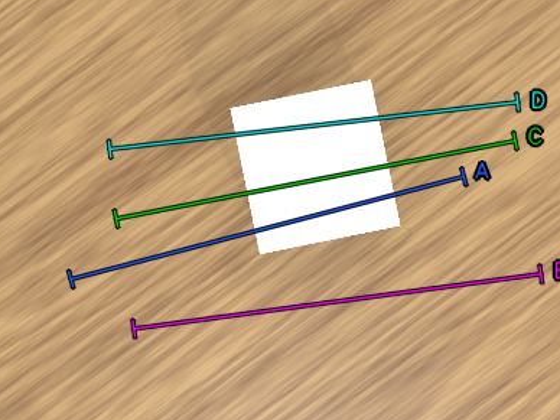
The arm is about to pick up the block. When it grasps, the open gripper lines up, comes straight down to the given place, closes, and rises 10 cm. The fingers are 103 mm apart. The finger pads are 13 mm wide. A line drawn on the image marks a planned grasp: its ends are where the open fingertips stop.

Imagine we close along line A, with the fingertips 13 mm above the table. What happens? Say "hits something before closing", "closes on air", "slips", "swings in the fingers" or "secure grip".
secure grip
